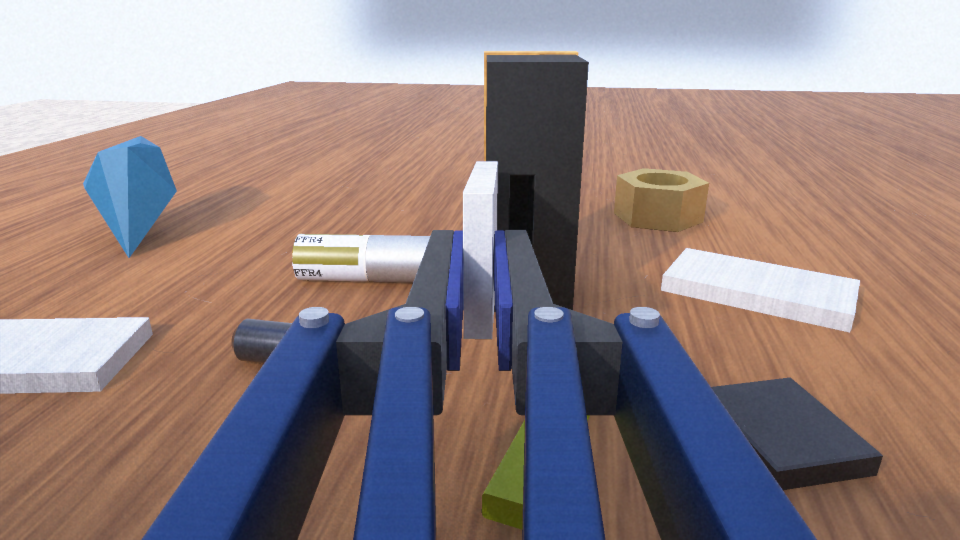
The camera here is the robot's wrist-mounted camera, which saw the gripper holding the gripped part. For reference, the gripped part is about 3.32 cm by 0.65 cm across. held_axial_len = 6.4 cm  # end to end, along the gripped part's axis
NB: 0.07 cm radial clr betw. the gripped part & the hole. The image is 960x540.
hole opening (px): (521, 226)
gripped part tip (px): (486, 214)
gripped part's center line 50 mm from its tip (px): (480, 253)
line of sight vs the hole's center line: 19 degrees
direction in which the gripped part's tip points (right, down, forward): [0.04, -0.27, 0.96]
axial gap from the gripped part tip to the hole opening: 9 mm
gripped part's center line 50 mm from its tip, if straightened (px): (487, 278)
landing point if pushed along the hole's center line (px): (486, 206)
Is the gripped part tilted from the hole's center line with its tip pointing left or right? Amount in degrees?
right, 1 degree
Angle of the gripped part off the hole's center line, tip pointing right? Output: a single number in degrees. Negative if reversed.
1
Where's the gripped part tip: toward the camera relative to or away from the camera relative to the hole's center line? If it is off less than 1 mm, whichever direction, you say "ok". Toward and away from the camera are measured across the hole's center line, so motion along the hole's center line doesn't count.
toward
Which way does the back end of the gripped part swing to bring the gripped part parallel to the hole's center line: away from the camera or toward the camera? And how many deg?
away, 8 degrees
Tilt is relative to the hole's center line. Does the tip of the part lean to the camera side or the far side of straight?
It leans to the far side, by 8°.
